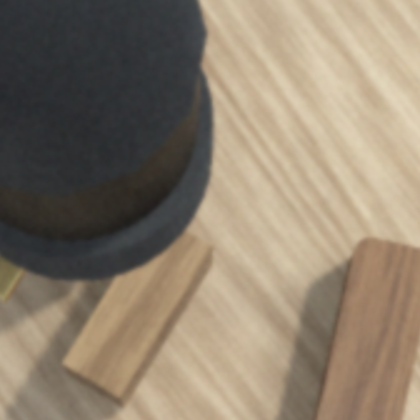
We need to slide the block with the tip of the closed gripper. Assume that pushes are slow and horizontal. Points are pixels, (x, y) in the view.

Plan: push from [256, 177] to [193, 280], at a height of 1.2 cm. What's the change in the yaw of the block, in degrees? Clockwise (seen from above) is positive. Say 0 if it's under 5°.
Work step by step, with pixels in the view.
In the view, it goes mostly down.
The center of mass is at [139, 312].
The push's line passes right of the center of mass.
Pushing down, right of the center of mass, turns it clockwise.
Answer: 9
